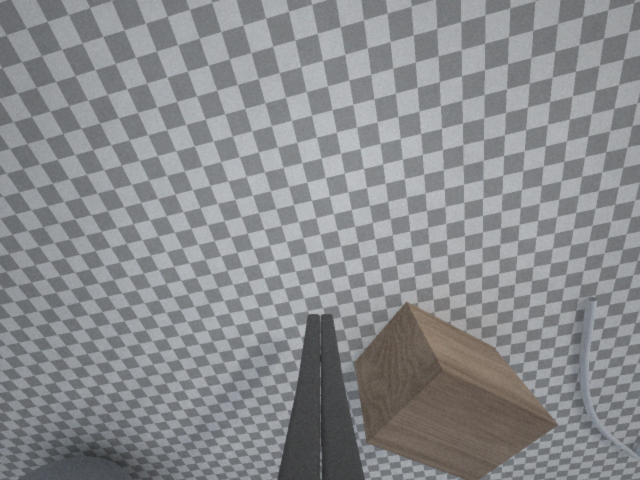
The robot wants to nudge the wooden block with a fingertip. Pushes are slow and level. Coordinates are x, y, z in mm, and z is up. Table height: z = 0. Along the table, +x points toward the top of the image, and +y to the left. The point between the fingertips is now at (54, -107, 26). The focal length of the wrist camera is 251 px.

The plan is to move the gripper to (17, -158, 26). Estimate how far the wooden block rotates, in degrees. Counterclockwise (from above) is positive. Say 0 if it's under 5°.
0

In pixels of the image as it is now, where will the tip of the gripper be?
(415, 376)

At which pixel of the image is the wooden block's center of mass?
(438, 388)

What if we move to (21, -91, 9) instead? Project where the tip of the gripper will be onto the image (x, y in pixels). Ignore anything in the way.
(294, 346)

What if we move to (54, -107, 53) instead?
(320, 369)
